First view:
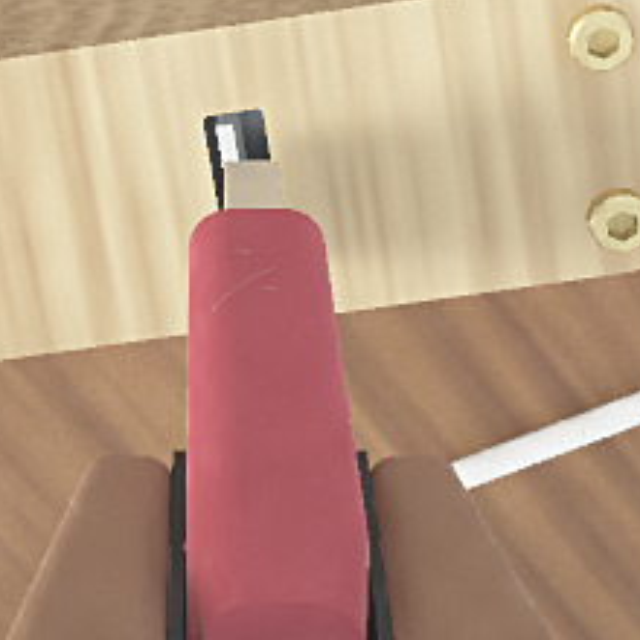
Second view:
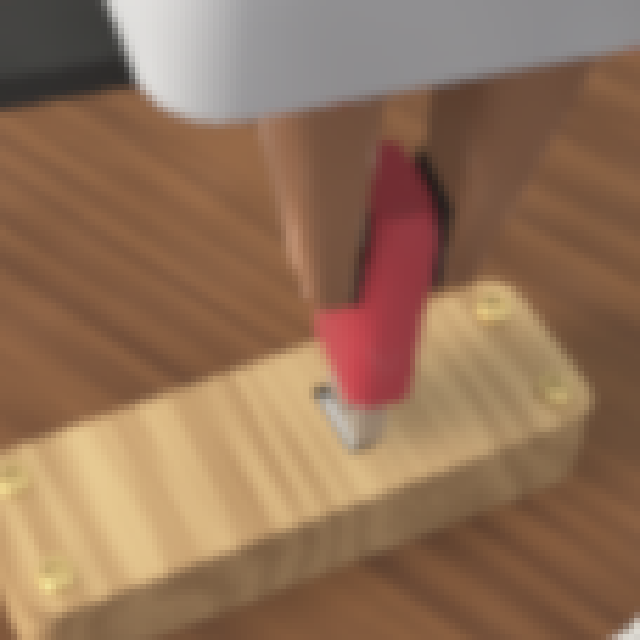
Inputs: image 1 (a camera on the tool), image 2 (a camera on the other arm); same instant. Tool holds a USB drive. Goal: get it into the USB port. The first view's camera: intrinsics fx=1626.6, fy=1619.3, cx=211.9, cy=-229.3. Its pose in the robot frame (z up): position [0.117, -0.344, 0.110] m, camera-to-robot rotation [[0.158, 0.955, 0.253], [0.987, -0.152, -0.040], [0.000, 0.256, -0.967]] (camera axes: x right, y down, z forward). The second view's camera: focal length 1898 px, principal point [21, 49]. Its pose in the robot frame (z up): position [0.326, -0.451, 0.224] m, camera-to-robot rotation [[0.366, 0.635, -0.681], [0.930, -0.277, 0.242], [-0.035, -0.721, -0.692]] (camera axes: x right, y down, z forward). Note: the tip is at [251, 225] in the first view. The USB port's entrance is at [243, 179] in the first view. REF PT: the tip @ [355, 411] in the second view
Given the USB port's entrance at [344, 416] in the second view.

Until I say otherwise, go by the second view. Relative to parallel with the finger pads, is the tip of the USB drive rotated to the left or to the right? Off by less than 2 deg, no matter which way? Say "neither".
neither

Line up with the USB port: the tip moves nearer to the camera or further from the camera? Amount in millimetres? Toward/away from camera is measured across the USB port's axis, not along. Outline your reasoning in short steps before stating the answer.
The second view: tip at [355, 411], USB port at [344, 416]
The first view: tip at [251, 225], USB port at [243, 179]
Let g be the gap along the axis, d the offset away from the second view's camera, and s the offset to the right in the second view
s ≈ 1.4 mm
In the second view it looks 1.0 mm out along the axis: 0.59 g + 0.81 d = 1.0
In the first view it looks 3.7 mm out along the axis: 0.48 g - 0.77 d + 0.41 s = 3.7
Solving: g = 3.9 mm, d = -1.6 mm
So: 1.6 mm further

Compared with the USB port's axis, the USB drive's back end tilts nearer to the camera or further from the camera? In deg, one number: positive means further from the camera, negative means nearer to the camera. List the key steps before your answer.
Tip at [355, 411]
30 mm back along its center line: [374, 279]
If it were straight, that would be at [374, 281]
The difference has a component of 2.9 px further from the camera
At about 5.63 px/mm, that's 2.9 / 5.63 = 0.5 mm
Its back end leans asin(0.5 / 30) = 1° that way, so its tip points nearer to the camera
So: 1

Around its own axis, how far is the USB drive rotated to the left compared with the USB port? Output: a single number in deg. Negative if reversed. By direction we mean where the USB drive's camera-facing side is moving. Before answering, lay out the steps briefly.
Across its tip, its midline runs from [340, 414] to [369, 408]
Matched to the USB port, that would run from [341, 416] to [368, 406]
So it's rolled about 9° to the left
So: 9
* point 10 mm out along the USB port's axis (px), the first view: [246, 243]
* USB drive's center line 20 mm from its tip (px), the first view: [260, 372]
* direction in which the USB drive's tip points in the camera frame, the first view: [-0.01, -0.24, 0.97]
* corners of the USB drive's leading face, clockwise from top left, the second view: [327, 382], [355, 376], [383, 441], [354, 447]
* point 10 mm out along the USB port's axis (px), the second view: [350, 376]
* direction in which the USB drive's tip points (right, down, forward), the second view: [0.03, 0.73, 0.68]
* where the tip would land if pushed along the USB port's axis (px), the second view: [352, 426]
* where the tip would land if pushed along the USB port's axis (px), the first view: [249, 201]

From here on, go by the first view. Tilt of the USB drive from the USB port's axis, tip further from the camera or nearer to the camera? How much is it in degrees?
1 deg further

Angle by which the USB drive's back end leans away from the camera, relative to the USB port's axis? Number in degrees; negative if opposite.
-1
